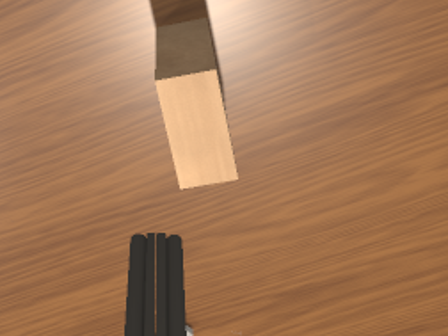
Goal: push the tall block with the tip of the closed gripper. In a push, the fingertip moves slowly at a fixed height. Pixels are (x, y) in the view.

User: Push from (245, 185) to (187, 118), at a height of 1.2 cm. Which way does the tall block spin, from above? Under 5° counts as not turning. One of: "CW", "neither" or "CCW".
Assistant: CW
